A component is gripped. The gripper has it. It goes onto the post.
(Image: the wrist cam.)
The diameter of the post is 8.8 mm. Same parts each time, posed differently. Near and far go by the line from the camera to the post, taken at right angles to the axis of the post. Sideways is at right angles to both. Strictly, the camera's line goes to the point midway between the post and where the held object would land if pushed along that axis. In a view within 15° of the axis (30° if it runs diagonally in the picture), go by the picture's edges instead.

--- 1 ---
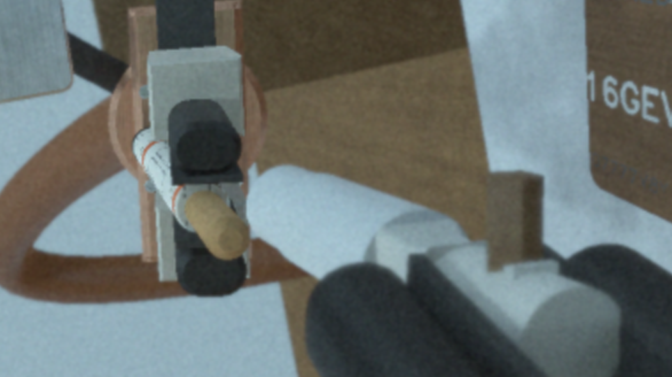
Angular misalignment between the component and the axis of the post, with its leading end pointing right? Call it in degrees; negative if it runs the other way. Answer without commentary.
-8
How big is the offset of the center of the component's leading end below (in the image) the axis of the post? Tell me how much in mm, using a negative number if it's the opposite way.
-10
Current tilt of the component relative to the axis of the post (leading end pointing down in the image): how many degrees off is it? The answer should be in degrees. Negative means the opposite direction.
+1
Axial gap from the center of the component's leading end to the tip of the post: 11 mm

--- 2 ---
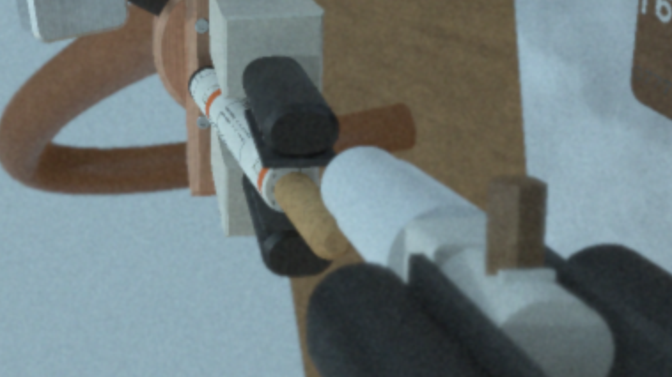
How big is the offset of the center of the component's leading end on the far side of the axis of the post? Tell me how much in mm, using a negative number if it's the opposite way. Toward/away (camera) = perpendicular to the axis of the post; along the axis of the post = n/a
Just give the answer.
-8
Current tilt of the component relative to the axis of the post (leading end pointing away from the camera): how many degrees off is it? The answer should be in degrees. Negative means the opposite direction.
+10
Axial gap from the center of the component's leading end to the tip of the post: 4 mm

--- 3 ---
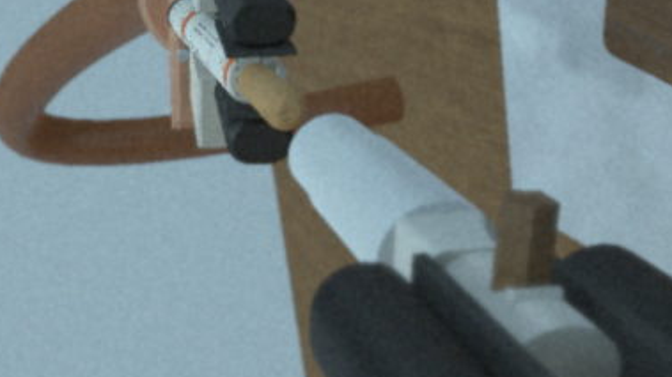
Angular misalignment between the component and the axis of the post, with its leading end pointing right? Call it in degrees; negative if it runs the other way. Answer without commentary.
0
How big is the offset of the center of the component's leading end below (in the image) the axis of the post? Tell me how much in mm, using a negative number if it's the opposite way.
0
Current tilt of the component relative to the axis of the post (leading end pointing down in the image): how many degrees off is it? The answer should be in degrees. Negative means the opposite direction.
0
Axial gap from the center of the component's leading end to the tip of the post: 25 mm

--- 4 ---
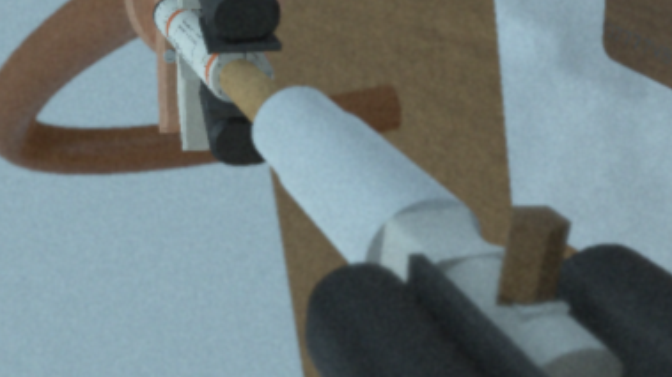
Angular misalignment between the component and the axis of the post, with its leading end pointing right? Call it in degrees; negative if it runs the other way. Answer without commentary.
-7
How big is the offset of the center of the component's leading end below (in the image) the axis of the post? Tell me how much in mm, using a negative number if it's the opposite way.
-2
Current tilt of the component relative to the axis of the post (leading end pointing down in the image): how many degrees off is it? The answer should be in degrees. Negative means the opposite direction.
-7
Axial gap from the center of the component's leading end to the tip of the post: 18 mm

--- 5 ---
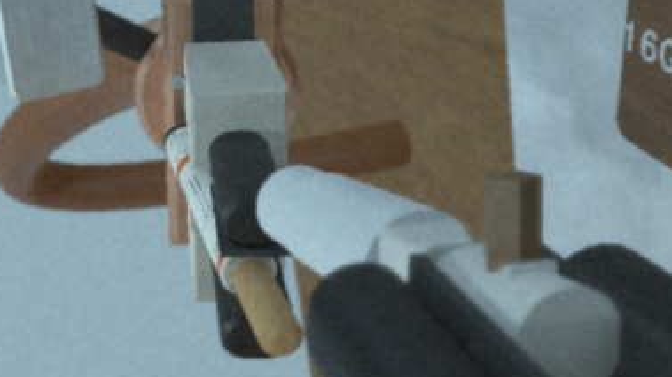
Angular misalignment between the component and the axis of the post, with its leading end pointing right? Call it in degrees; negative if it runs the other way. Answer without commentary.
-11
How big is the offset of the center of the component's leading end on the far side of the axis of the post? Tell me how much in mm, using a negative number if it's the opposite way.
-26
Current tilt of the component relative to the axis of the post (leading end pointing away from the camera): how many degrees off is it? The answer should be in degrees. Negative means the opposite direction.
+7
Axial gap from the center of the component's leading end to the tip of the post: 2 mm

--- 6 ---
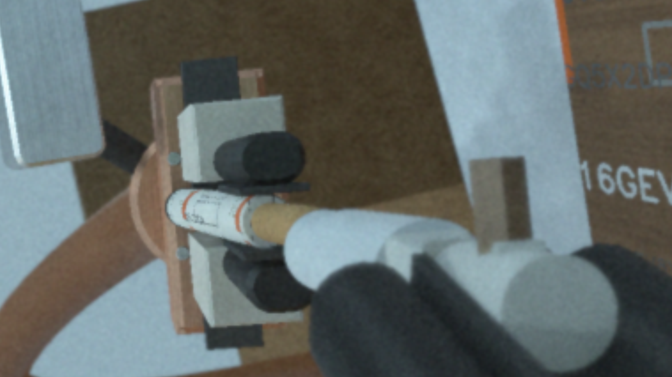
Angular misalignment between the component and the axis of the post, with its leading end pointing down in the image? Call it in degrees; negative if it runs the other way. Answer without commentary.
-1
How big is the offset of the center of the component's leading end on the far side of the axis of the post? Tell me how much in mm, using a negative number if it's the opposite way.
-1
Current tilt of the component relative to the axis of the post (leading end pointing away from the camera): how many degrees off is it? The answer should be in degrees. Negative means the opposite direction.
+2
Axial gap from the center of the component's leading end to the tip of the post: 11 mm

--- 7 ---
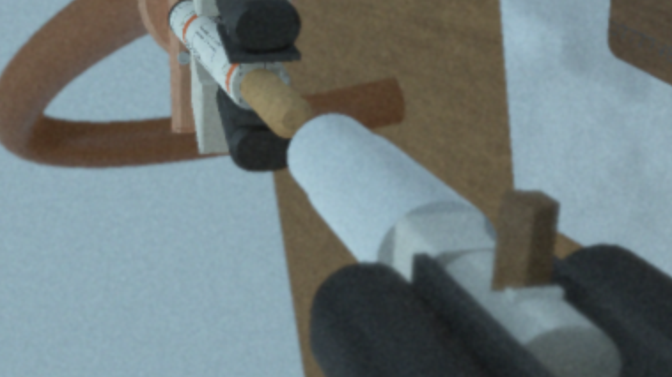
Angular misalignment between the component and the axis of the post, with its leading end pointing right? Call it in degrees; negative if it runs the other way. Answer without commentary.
0
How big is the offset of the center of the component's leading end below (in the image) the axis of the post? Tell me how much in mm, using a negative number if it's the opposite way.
0
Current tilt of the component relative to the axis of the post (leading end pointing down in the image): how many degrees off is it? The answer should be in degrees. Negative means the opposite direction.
0
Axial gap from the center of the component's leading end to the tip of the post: 21 mm
